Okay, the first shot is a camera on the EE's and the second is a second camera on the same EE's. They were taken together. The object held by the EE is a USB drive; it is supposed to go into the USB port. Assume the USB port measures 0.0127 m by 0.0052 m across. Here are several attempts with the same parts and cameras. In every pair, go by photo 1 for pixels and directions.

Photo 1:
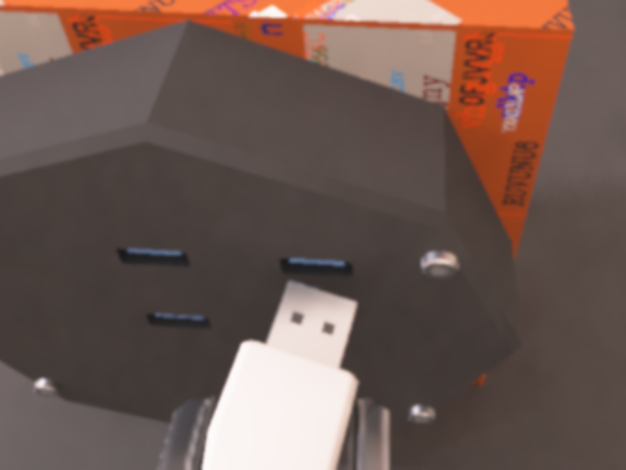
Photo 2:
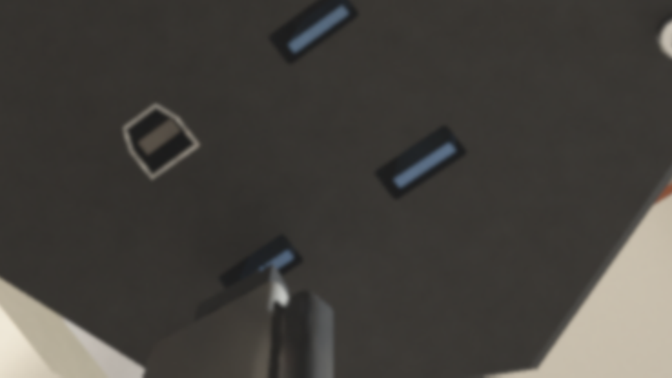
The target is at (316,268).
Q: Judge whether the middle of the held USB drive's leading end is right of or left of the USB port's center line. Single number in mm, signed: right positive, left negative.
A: 2

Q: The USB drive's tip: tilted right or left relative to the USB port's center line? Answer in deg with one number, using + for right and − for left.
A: 10

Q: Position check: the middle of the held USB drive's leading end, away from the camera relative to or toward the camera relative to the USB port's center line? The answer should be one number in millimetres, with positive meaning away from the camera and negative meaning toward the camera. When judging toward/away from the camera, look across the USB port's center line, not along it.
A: 0

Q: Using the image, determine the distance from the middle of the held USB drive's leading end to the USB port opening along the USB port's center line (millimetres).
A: 5

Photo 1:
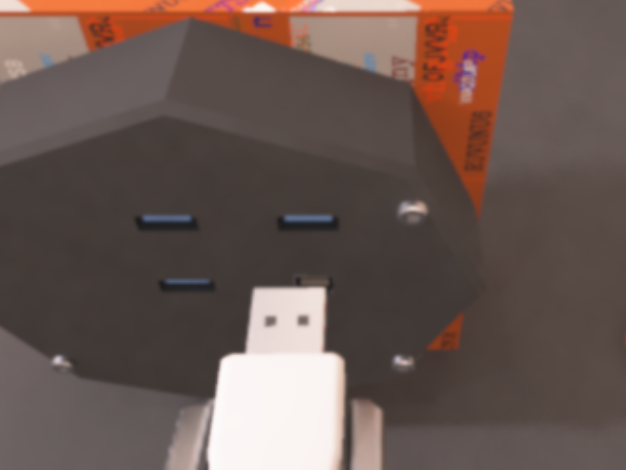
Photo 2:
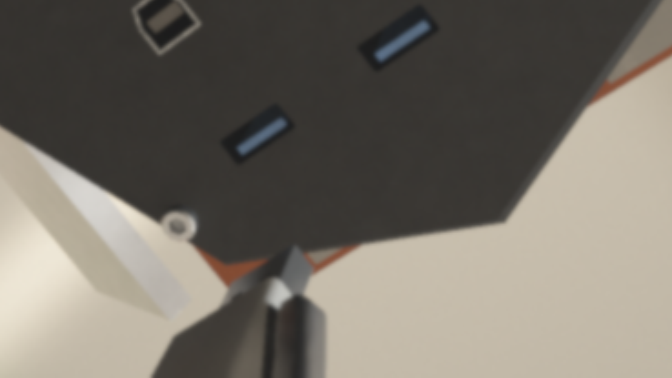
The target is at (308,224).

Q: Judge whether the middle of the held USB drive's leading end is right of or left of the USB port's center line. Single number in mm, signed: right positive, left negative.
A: -2

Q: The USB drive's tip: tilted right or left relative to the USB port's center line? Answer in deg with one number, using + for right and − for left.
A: -1

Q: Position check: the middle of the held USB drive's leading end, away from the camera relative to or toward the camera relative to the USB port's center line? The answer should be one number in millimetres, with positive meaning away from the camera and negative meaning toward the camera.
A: -12

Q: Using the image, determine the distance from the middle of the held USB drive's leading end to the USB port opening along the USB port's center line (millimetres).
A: 22

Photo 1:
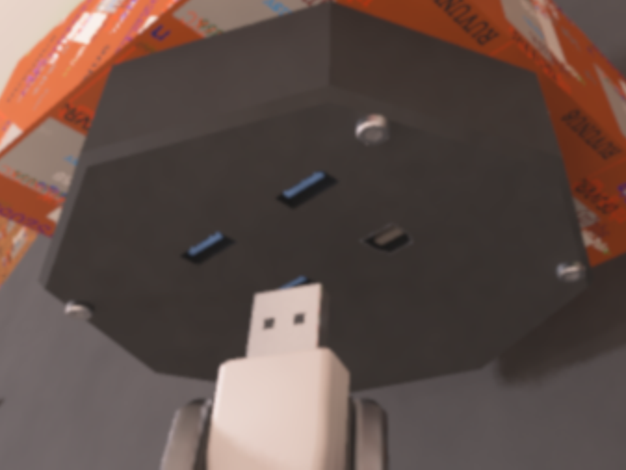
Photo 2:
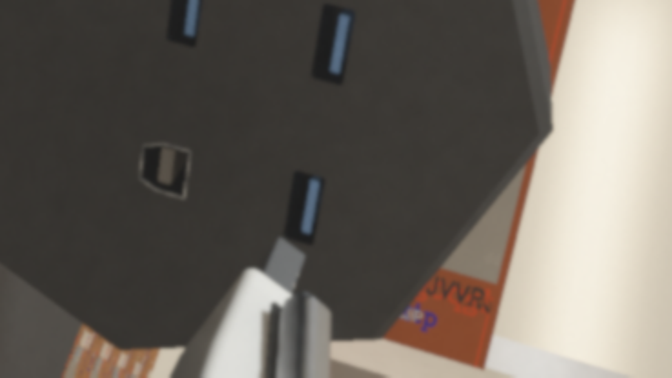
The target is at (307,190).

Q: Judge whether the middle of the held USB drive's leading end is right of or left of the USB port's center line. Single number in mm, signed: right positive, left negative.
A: -2

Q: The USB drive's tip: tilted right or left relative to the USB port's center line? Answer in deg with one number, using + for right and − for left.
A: 2

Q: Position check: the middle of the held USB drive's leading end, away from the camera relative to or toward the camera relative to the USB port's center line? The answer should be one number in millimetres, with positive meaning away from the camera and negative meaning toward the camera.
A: 2

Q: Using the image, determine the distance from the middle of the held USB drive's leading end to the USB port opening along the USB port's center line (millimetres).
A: 20

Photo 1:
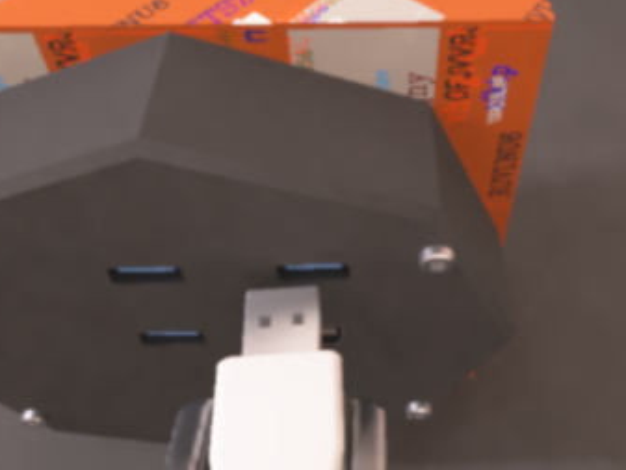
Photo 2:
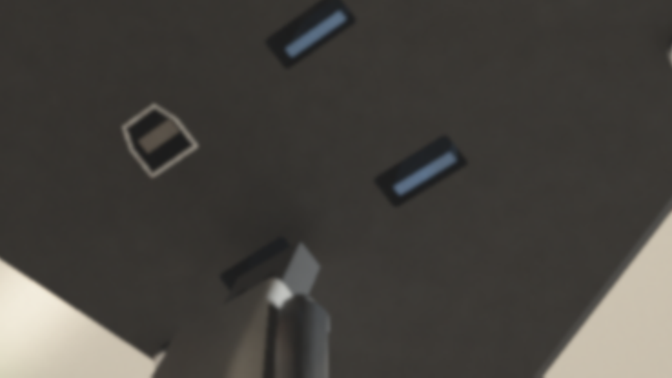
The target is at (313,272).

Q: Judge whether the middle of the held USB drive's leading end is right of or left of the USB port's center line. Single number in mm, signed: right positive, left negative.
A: -5

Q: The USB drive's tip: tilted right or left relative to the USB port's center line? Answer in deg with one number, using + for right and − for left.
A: -3

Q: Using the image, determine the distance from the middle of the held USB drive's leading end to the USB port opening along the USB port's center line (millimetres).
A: 4

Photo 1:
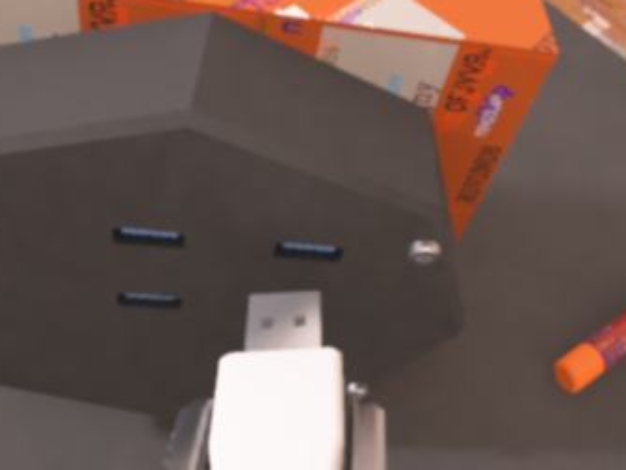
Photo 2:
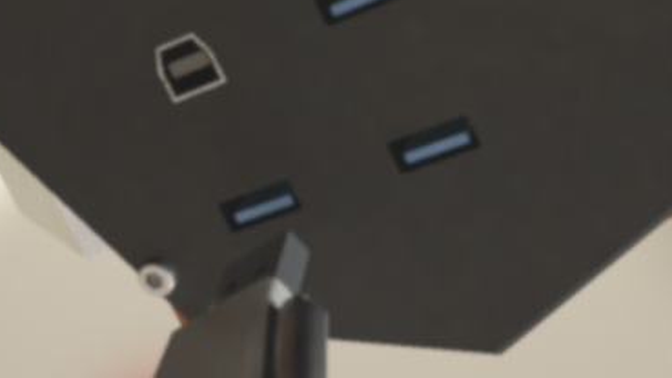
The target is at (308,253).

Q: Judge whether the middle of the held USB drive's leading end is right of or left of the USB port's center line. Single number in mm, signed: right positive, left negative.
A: -3

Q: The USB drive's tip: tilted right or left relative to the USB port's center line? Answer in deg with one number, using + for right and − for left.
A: -1

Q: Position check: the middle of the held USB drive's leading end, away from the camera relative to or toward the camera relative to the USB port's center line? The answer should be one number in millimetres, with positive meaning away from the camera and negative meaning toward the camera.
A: -3

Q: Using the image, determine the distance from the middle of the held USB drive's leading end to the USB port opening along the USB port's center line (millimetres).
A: 11
